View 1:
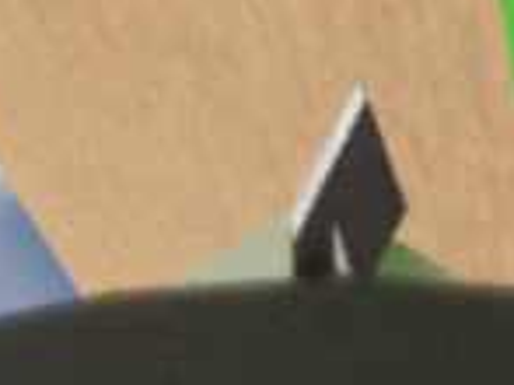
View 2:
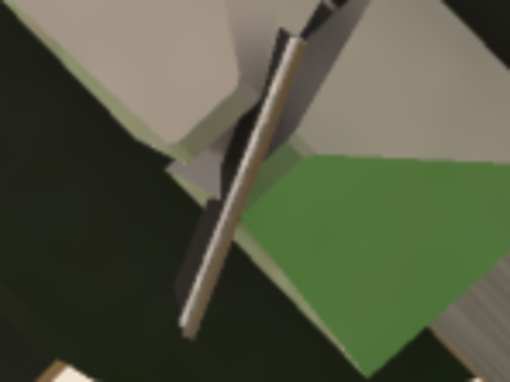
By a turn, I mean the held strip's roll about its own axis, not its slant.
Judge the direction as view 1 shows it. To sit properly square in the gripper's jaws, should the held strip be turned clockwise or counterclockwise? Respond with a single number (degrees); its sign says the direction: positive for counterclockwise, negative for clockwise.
25
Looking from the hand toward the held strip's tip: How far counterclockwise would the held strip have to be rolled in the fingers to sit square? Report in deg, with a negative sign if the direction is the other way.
25
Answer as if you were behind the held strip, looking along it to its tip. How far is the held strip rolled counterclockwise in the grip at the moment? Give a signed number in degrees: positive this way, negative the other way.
-25
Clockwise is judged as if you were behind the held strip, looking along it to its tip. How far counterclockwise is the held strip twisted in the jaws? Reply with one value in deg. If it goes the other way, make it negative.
-25
